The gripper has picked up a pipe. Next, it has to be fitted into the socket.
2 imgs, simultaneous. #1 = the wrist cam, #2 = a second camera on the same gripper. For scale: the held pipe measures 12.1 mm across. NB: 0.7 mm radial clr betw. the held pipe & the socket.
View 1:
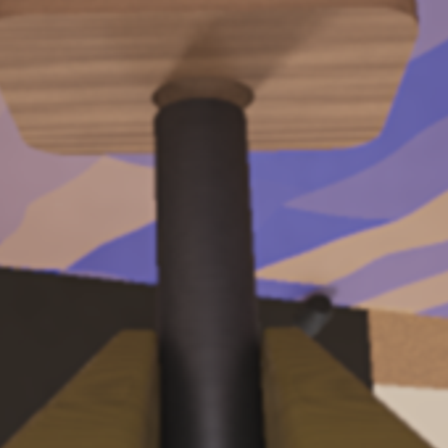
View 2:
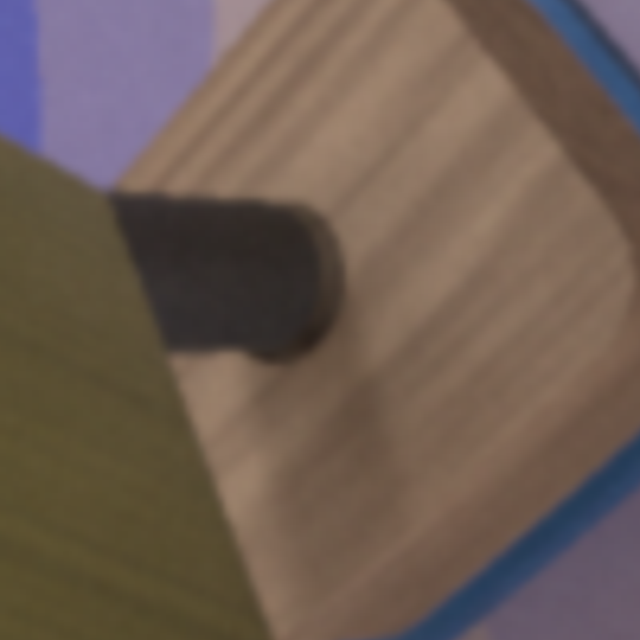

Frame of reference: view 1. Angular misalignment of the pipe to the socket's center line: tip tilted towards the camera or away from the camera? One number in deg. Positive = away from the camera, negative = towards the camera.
5

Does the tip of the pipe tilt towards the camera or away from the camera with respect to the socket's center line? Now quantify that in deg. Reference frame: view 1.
5° away
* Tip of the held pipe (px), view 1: (200, 119)
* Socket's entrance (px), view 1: (203, 98)
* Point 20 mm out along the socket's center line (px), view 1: (206, 246)
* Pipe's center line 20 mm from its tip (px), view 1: (205, 266)
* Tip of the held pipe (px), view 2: (259, 275)
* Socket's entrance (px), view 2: (278, 282)
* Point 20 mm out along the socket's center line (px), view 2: (106, 260)
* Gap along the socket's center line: 3.0 mm
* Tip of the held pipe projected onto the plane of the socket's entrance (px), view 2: (282, 278)
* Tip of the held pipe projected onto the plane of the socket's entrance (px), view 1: (199, 98)
